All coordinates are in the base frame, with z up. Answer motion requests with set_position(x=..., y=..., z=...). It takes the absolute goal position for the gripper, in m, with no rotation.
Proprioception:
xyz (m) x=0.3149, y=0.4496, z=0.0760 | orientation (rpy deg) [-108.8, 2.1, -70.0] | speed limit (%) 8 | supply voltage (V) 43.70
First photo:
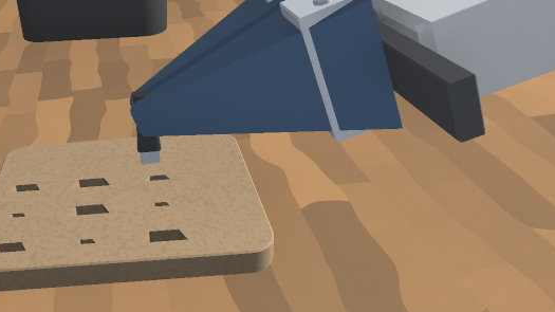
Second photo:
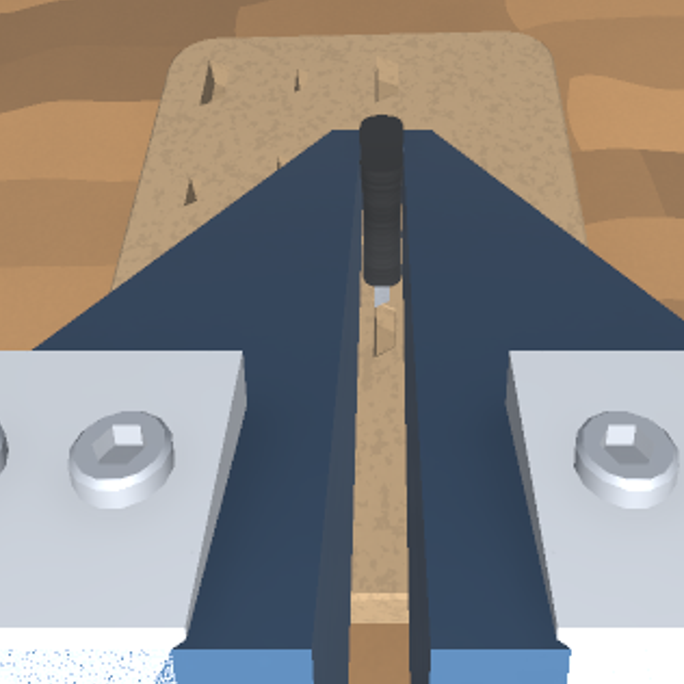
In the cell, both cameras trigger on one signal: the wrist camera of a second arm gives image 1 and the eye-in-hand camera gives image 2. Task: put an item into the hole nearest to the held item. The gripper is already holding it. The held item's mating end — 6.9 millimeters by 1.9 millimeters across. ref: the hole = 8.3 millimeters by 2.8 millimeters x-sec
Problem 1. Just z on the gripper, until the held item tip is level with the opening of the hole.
set_position(x=0.3149, y=0.4496, z=0.0692)
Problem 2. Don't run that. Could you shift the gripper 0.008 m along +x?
set_position(x=0.3229, y=0.4496, z=0.0760)
